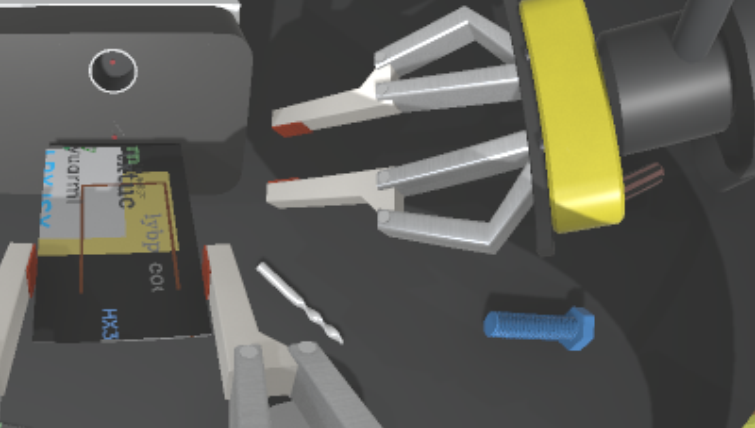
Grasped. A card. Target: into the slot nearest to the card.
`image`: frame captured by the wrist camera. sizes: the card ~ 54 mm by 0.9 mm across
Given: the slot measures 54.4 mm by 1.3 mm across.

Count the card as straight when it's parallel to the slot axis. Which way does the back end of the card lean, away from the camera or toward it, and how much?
Away from the camera, 11 degrees.
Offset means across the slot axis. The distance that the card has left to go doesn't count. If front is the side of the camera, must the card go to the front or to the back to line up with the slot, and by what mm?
To the back, 3.9 mm.
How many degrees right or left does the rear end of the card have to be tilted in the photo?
4° left.
